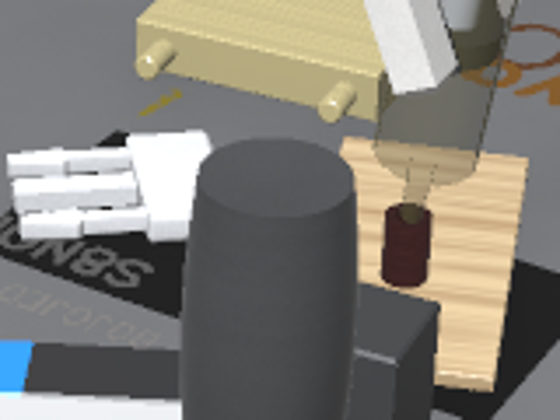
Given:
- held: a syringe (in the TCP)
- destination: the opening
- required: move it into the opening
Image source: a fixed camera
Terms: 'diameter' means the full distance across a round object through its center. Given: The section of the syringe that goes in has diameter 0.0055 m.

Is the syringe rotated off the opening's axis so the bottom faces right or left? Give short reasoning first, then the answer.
Bottom at (410, 216)
50 mm back along its center line: (455, 24)
If it were straight, that would be at (426, 5)
The difference has a component of 29.8 px right
At about 4.98 px/mm, that's 29.8 / 4.98 = 6.0 mm
Its top leans asin(6.0 / 50) = 7° that way, so its bottom points left
Answer: Left

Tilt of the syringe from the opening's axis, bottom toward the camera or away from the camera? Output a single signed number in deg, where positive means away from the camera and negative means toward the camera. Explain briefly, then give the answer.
Bottom at (410, 216)
50 mm back along its center line: (455, 24)
If it were straight, that would be at (426, 5)
The difference has a component of 13.4 px toward the camera
At about 2.22 px/mm, that's 13.4 / 2.22 = 6.0 mm
Its top leans asin(6.0 / 50) = 7° that way, so its bottom points away from the camera
Answer: 7
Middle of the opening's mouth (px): (408, 215)
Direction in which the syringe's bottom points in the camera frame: [-0.20, 0.80, 0.57]

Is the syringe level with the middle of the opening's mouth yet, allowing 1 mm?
Yes
